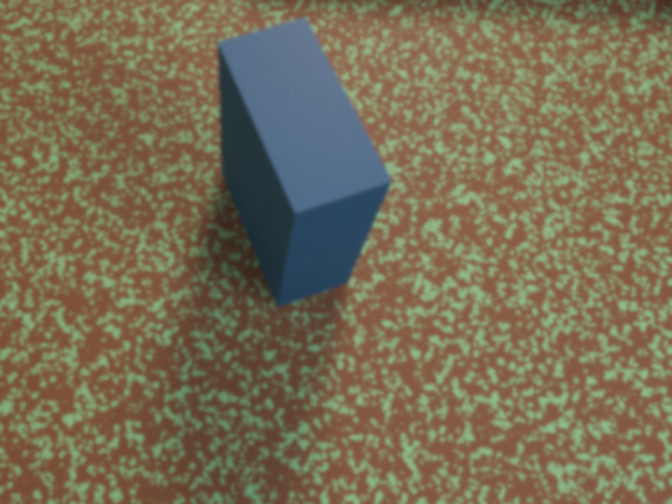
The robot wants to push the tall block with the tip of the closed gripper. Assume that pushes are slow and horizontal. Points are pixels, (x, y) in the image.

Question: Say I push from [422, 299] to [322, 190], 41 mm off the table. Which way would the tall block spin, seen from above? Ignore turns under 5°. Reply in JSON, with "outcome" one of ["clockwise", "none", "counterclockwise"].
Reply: {"outcome": "none"}
